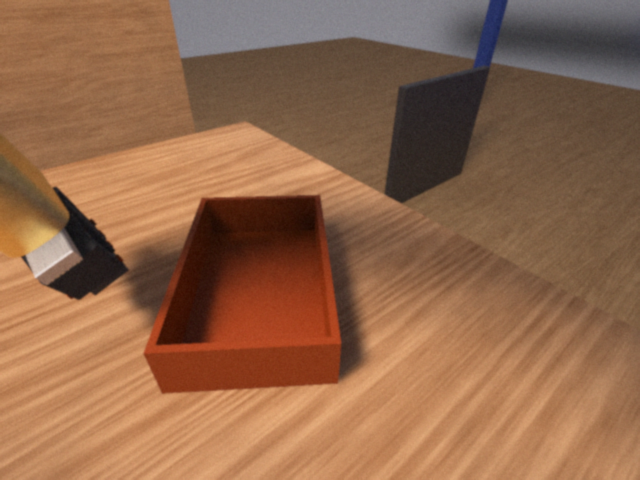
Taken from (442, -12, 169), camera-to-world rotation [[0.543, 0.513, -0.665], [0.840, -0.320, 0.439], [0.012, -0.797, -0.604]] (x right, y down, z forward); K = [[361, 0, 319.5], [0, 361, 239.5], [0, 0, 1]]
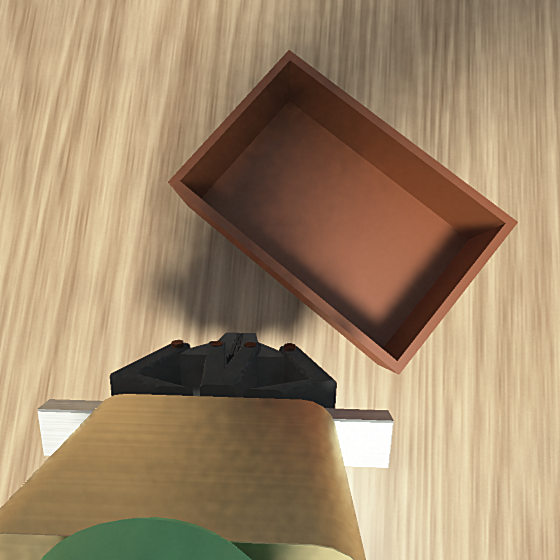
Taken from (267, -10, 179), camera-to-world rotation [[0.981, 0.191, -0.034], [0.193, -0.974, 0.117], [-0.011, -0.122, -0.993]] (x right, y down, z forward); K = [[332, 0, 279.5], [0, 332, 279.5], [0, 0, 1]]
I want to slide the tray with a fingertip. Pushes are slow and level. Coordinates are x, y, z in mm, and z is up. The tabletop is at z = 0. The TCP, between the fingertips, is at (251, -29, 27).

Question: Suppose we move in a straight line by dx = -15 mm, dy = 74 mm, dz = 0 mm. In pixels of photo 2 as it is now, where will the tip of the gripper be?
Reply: (241, 192)

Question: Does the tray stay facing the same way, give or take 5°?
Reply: No

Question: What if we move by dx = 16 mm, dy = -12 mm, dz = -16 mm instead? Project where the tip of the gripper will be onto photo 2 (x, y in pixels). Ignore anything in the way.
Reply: (272, 382)

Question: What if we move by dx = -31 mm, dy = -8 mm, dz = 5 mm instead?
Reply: (165, 360)

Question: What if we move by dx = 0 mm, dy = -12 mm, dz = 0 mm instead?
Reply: (235, 382)

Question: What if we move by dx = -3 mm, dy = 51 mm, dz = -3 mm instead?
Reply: (258, 245)

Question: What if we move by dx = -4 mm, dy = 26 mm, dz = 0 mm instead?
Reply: (243, 297)
